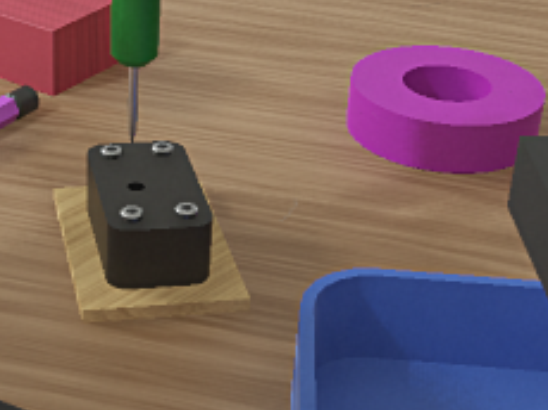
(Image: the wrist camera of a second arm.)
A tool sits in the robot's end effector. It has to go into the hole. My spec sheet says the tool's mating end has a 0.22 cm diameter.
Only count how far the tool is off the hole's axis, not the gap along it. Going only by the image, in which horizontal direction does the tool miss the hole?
Leftward
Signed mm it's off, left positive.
1.2 mm
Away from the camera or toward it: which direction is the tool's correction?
Toward the camera.
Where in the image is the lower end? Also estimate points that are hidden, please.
[131, 142]
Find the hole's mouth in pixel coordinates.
[136, 186]
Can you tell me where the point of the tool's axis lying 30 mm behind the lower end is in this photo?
[135, 12]
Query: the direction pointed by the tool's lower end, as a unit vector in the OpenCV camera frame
[-0.02, 0.87, 0.50]
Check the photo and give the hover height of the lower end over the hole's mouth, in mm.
9.7 mm
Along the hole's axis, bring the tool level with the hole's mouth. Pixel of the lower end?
[130, 182]
